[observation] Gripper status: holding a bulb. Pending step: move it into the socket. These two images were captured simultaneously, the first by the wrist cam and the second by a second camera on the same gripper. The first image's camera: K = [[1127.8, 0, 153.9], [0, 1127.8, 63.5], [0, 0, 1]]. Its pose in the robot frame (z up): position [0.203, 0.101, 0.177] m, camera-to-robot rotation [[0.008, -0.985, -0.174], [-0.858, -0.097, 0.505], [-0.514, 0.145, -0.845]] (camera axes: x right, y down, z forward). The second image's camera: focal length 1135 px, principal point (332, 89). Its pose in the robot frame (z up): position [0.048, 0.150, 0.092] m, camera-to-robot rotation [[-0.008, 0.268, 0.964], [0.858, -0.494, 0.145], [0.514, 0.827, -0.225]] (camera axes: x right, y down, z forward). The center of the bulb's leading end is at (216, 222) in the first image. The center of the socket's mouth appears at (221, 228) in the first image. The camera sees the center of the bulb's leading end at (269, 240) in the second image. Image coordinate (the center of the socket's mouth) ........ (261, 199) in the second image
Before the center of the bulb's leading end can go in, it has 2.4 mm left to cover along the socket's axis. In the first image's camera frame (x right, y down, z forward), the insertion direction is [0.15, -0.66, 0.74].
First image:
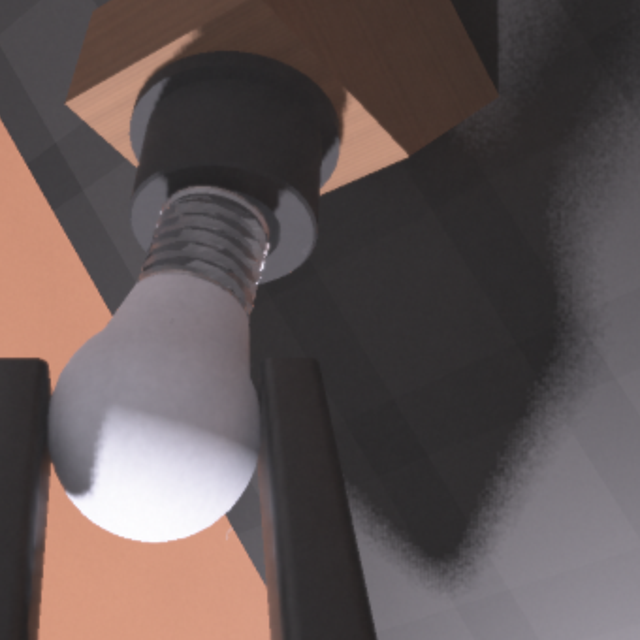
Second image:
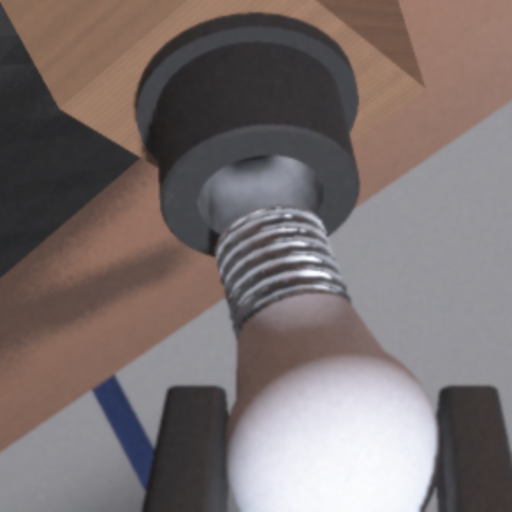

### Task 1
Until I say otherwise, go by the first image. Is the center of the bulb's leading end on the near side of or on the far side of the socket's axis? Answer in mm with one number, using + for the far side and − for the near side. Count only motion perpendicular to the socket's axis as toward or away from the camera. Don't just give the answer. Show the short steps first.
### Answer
The first image: leading end at (216, 222), socket at (221, 228)
The second image: leading end at (269, 240), socket at (261, 199)
Let g be the gap along the axis, d the offset away from the first image's camera, and s the offset to the right in the first image
s ≈ -0.6 mm
In the first image it looks -0.6 mm out along the axis: 0.77 g + 0.64 d = -0.6
In the second image it looks 4.3 mm out along the axis: 0.75 g - 0.66 d - 0.07 s = 4.3
Solving: g = 2.4 mm, d = -3.8 mm
Answer: -3.8

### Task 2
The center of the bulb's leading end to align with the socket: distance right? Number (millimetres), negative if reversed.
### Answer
0.6
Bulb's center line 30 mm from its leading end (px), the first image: (137, 481)
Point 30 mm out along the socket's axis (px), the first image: (185, 486)
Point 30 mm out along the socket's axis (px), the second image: (298, 465)
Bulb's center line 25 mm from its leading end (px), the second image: (334, 452)
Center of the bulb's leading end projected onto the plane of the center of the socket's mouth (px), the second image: (266, 223)
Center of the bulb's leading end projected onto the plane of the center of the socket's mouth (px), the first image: (219, 205)
